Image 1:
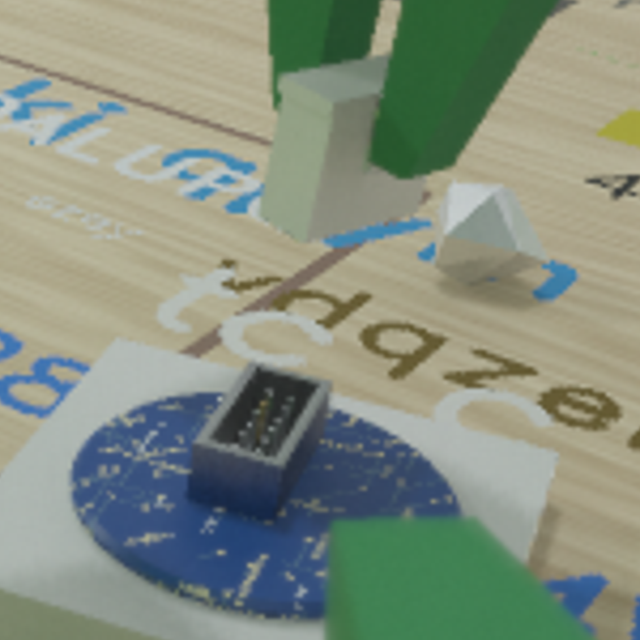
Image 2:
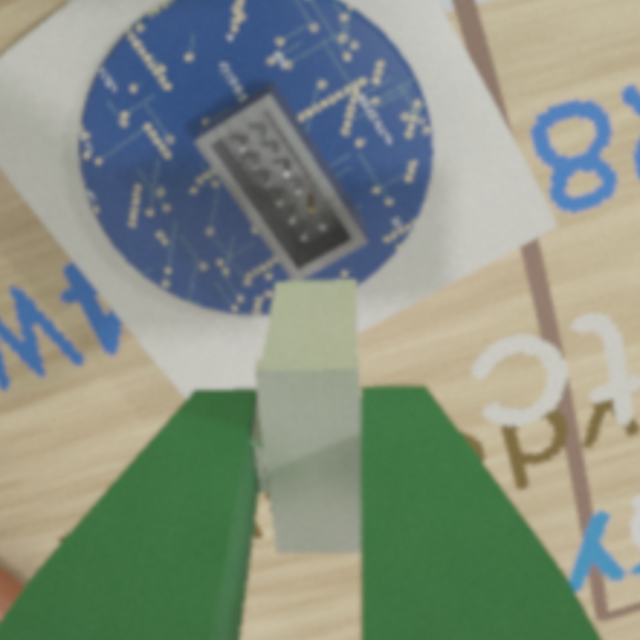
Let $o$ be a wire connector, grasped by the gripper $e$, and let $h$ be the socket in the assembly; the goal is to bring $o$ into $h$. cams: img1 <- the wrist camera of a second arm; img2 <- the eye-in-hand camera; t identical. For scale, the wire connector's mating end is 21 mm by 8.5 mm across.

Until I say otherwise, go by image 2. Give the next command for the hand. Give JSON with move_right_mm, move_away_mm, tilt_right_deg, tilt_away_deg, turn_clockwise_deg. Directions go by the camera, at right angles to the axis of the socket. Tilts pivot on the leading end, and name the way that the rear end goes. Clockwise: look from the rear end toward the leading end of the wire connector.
{"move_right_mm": -5.5, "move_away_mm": -12.2, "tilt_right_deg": 2, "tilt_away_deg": -2, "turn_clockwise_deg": -29}
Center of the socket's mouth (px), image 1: [265, 410]
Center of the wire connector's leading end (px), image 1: [338, 216]
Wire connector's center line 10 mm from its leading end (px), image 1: [355, 143]
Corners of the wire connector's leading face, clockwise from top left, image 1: [256, 217], [369, 188], [417, 214], [304, 246]
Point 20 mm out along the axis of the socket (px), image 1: [288, 271]
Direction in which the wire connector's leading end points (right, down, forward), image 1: [-0.12, 0.83, 0.55]
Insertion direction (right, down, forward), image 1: [-0.07, 0.84, 0.54]
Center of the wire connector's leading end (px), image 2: [321, 362]
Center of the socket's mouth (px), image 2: [282, 192]
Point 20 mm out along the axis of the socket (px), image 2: [275, 251]
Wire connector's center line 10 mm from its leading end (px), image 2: [317, 414]
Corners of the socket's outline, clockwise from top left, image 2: [209, 144], [266, 109], [353, 239], [298, 270]
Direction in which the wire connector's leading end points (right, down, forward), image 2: [0.03, -0.53, 0.85]
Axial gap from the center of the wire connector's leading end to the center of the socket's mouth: 23 mm
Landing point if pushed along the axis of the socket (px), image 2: [320, 277]
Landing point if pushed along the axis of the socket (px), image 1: [311, 371]
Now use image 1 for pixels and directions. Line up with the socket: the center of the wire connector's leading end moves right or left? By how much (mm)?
5 mm left
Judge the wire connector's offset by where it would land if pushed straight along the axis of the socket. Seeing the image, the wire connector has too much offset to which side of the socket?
The right
